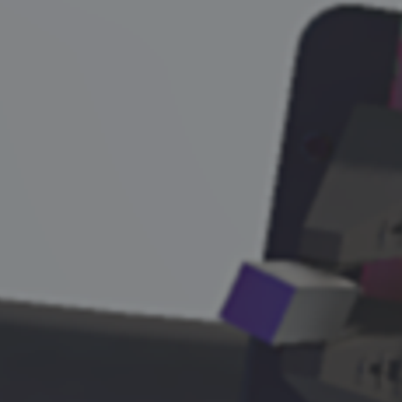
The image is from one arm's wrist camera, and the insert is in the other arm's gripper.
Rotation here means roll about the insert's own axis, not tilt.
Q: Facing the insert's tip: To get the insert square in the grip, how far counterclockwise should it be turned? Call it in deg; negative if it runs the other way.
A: 15
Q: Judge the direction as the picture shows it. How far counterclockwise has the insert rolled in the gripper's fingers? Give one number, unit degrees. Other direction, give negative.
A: -15
